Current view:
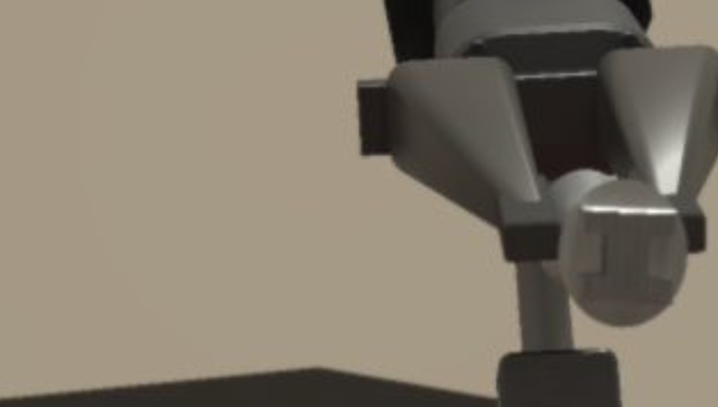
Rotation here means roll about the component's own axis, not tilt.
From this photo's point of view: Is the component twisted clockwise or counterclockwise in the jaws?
Clockwise

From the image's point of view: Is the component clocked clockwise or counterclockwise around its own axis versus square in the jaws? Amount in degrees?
Clockwise, 5.4°
